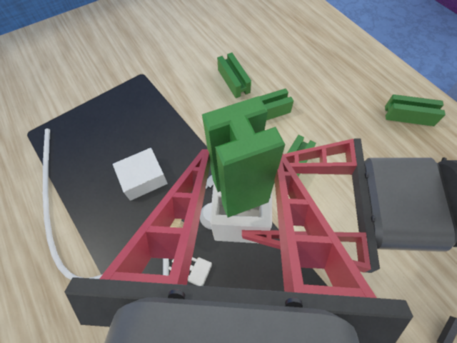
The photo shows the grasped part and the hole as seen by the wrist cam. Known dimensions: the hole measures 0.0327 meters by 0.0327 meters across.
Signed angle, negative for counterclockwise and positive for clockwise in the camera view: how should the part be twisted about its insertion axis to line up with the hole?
24.6°

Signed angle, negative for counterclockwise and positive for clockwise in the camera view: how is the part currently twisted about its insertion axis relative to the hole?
-24.6°

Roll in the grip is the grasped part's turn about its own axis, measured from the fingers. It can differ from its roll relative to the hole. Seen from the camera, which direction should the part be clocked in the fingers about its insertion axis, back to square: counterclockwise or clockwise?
clockwise

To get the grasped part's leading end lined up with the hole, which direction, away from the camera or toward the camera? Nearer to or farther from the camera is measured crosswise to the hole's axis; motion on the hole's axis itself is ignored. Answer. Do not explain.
Away

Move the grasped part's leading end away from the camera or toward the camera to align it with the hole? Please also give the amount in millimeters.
Away, 7.6 mm

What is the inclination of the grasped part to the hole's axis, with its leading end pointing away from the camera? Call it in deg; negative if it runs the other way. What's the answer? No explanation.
0.1
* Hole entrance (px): (239, 194)
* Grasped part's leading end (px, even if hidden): (240, 191)
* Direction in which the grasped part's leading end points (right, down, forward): [0.02, 0.43, 0.90]
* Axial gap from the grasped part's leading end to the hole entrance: 25.1 mm
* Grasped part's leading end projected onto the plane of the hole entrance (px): (239, 204)
